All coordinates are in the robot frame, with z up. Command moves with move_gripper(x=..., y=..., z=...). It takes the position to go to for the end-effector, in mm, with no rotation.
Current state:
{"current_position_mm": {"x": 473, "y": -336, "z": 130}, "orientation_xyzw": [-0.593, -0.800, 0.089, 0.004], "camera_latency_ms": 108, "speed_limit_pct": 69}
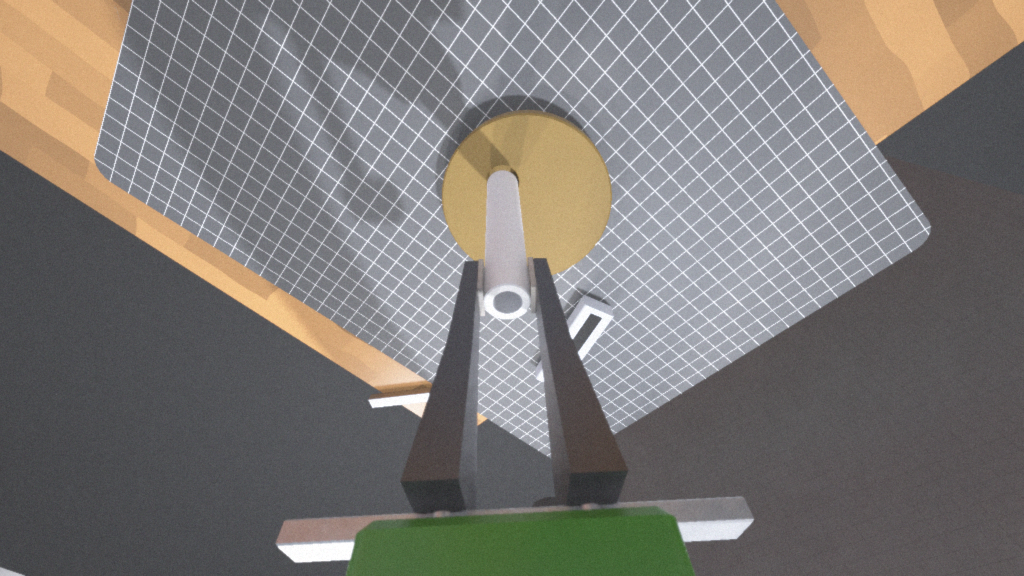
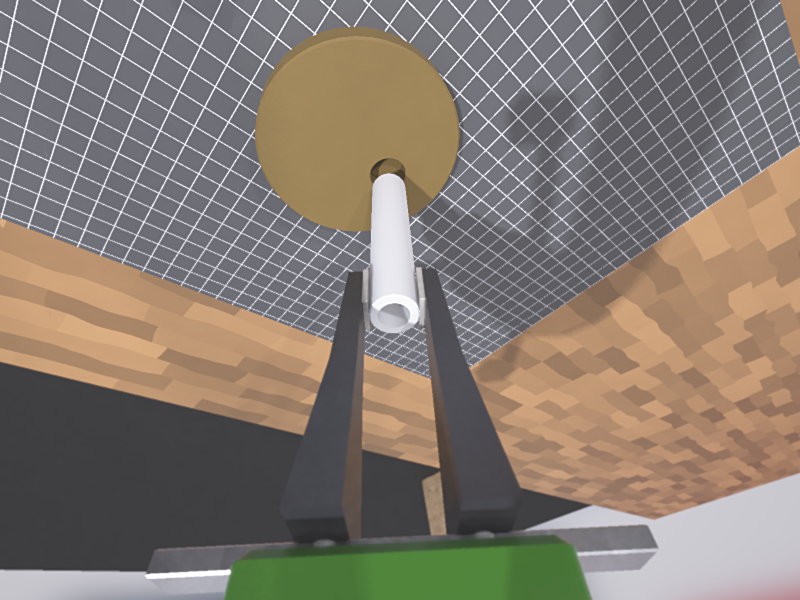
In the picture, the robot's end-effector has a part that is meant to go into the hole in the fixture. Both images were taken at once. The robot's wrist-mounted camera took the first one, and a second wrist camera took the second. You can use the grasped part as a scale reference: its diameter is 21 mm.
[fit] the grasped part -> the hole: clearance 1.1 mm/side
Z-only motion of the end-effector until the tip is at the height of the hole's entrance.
move_gripper(x=473, y=-336, z=116)
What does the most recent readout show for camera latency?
108 ms
